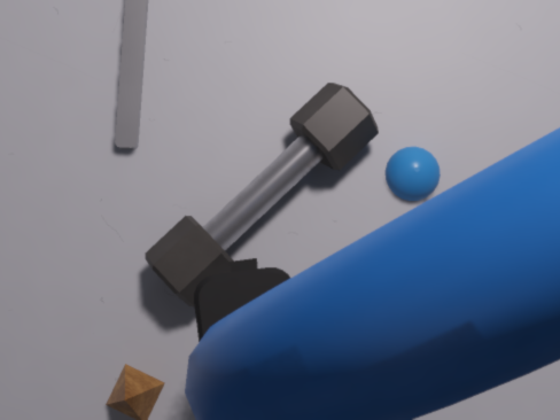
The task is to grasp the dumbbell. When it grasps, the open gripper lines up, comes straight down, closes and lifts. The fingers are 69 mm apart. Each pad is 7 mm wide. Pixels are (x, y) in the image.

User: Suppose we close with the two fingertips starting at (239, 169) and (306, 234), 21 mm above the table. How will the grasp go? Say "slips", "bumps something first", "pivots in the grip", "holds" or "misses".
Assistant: holds
